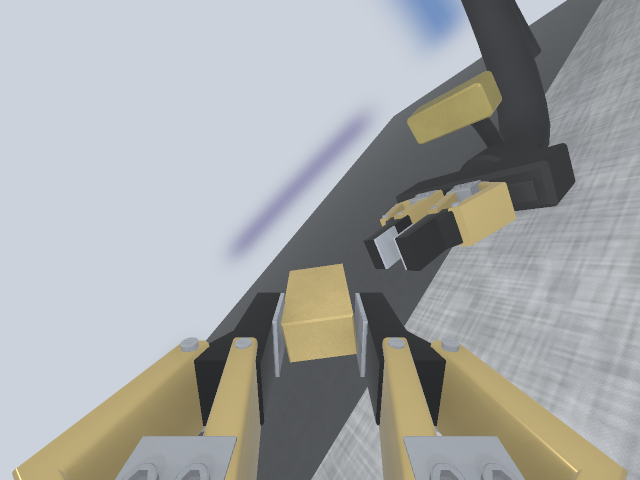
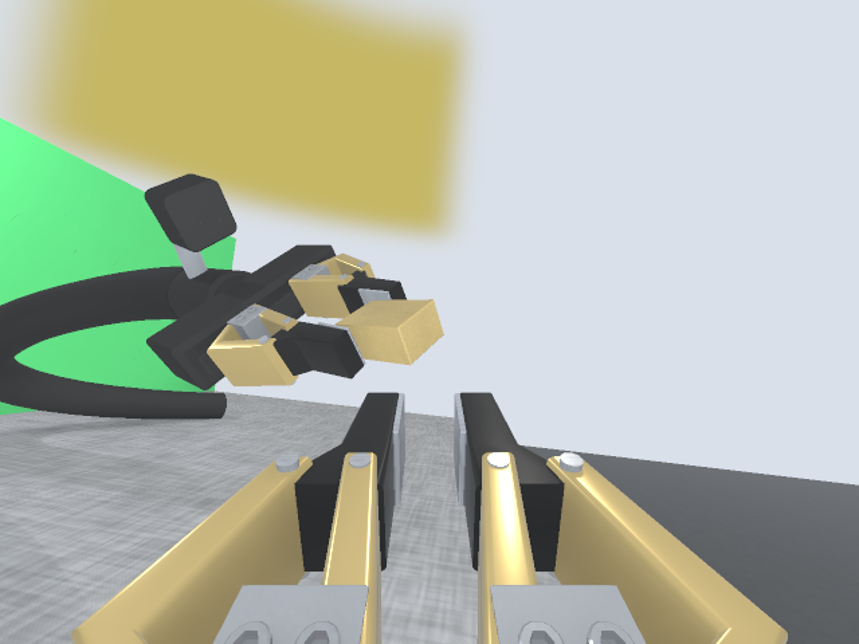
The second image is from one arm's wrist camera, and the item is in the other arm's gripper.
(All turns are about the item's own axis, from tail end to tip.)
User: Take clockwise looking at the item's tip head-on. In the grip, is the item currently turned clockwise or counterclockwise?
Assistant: Clockwise
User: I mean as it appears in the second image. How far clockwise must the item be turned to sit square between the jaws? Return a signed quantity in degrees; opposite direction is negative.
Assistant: -8
